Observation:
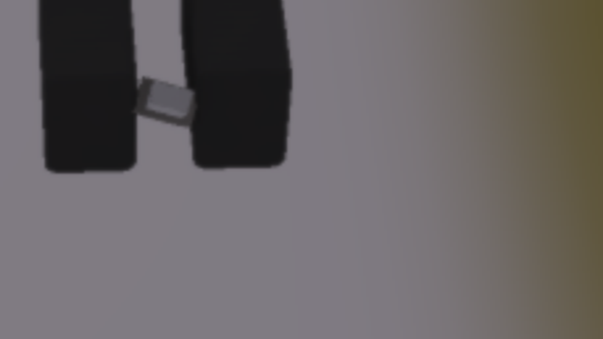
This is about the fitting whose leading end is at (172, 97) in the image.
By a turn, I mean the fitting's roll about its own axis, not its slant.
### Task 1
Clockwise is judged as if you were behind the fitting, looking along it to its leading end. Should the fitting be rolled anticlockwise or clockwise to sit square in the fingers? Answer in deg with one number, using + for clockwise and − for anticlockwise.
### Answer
18
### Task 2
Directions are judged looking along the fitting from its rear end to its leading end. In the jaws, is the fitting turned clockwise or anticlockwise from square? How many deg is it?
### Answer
anticlockwise, 18°
